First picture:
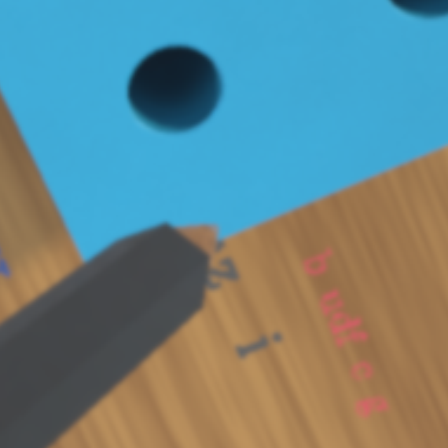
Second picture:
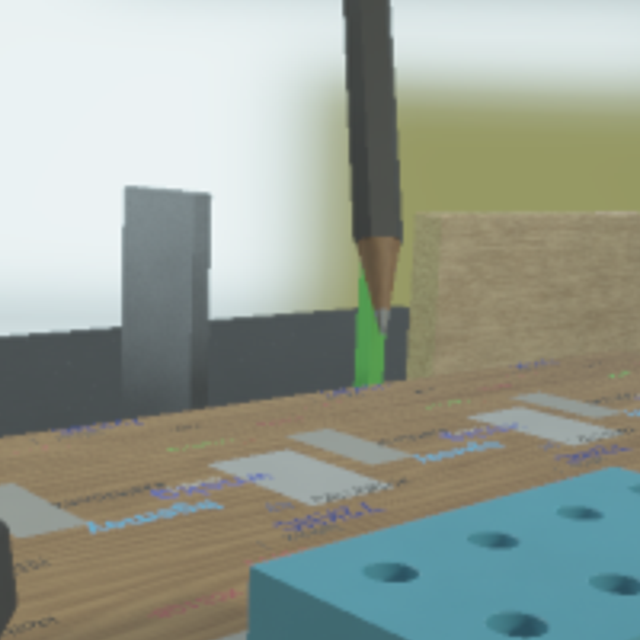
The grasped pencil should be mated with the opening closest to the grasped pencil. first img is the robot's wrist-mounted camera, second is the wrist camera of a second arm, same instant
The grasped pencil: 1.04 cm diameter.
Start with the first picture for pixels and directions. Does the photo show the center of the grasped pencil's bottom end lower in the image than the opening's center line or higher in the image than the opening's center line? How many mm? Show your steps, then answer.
Leading end at [214, 228], opening at [174, 90]
Gap along the axis ≈ 49.2 mm
Pushed straight in, it lands at [175, 123]
Its miss has a component of 33.4 px down in the image
Scale that way ≈ 7.6 px/mm
Offset = 33.4 / 7.6 = 4.4 mm
Answer: 4.4 mm lower
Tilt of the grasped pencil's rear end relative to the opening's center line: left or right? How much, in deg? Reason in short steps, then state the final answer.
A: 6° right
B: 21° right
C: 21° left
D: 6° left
Leading end at [214, 228]
50 mm back along its center line: [40, 369]
If it were straight, that would be at [280, 406]
The difference has a component of 237.5 px left
At about 13.07 px/mm, that's 237.5 / 13.07 = 18.2 mm
Its rear end leans asin(18.2 / 50) = 21° that way, so its leading end points right
Answer: C
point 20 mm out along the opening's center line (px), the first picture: [188, 124]
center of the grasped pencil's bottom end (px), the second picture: [382, 334]
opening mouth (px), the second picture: [390, 571]
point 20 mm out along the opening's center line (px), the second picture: [395, 476]
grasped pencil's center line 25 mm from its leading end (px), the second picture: [376, 211]
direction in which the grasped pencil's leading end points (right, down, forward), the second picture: [0.04, 0.98, -0.19]
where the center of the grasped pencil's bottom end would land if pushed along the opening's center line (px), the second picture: [370, 573]
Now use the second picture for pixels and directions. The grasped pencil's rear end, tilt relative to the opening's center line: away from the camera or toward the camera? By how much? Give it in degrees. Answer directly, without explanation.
21° away
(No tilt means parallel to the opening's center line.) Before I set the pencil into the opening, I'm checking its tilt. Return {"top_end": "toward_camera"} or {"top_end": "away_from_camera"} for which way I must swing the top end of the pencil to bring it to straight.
{"top_end": "toward_camera"}
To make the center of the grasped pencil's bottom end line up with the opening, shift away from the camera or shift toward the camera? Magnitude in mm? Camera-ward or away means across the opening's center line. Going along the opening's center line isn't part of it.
1.9 mm away
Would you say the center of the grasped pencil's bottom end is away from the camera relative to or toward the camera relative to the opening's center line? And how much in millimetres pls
1.9 mm toward
